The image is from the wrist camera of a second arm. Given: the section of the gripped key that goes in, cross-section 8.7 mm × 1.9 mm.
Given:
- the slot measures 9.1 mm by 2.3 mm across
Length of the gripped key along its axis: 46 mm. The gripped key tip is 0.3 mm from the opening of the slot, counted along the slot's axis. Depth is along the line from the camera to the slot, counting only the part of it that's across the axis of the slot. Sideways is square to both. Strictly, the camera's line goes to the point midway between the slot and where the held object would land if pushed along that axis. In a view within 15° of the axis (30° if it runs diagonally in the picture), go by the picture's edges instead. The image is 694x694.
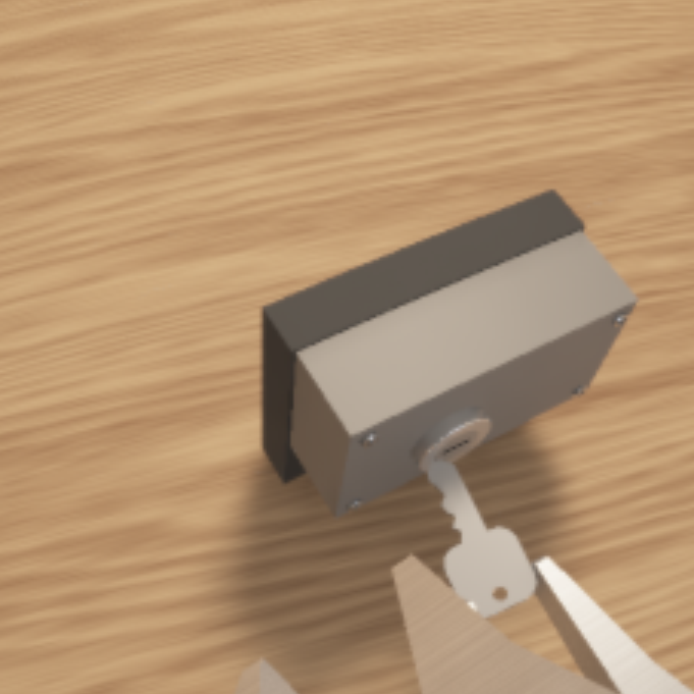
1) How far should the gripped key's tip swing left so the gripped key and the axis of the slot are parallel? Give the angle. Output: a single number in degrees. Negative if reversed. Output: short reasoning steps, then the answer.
Tip at [435, 462]
30 mm back along its center line: [481, 557]
If it were straight, that would be at [493, 551]
The difference has a component of 12.4 px left
At about 3.69 px/mm, that's 12.4 / 3.69 = 3.4 mm
Its back end leans asin(3.4 / 30) = 7° that way, so its tip points right
Final answer: 7

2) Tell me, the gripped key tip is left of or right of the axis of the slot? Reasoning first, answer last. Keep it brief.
Tip at [435, 462], slot at [456, 446]
Gap along the axis ≈ 0.3 mm
Pushed straight in, it lands at [434, 461]
Its miss has a component of 26.4 px left
Scale that way ≈ 3.58 px/mm
Offset = 26.4 / 3.58 = 7.4 mm
Final answer: left

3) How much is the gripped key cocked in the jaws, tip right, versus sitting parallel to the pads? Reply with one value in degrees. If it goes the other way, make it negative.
7
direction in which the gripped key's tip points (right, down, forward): [-0.36, -0.87, 0.34]
